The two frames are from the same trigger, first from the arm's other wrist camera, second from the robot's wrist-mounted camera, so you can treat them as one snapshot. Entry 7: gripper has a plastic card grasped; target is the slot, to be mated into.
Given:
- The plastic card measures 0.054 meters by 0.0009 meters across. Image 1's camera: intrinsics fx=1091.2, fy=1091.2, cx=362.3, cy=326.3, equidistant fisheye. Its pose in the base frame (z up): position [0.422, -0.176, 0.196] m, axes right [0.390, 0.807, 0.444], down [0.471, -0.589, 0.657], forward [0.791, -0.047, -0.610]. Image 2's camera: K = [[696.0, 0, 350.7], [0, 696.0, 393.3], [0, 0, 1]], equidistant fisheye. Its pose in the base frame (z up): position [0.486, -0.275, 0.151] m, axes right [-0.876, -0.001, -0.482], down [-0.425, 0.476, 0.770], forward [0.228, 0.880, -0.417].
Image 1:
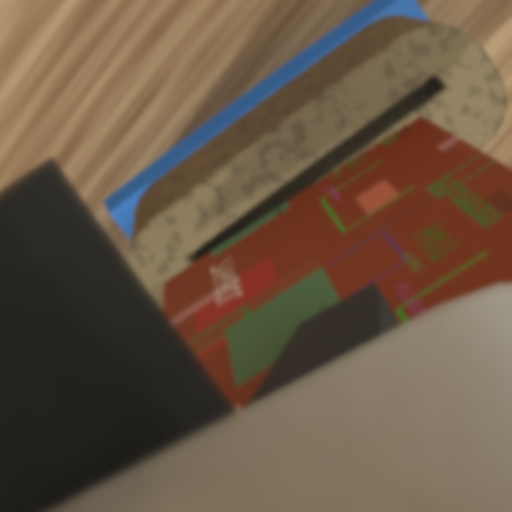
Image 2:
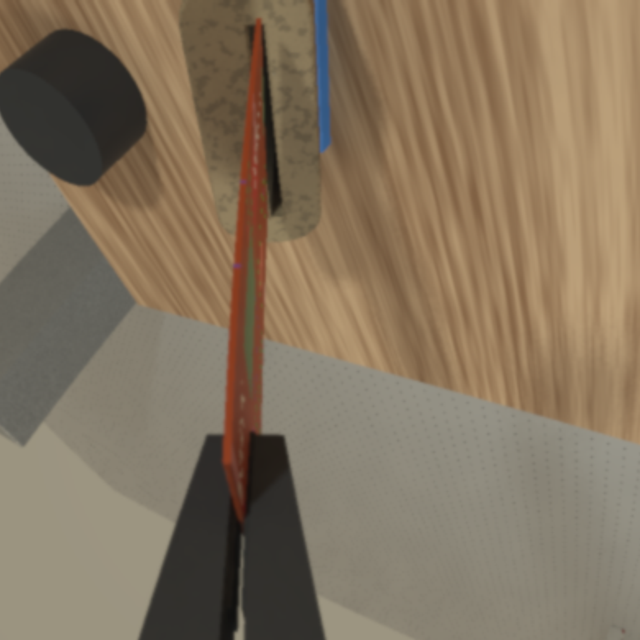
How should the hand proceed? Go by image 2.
Turn the plastic card 4° anticlockwise, as seen from its tail end. Shift the plastic card 1 mm to the right and 6 mm further from the camera. Then guide it straight in.
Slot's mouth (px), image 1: (317, 171)
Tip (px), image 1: (292, 200)
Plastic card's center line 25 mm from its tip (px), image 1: (311, 234)
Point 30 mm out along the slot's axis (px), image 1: (344, 207)
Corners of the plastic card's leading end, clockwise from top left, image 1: (169, 278), (414, 119), (416, 124), (172, 282)
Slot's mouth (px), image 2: (267, 133)
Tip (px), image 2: (262, 127)
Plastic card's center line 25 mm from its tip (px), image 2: (257, 212)
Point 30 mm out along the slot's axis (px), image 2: (262, 233)
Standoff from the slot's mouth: 6 mm
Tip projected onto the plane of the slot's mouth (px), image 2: (263, 111)
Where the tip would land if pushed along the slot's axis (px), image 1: (289, 194)
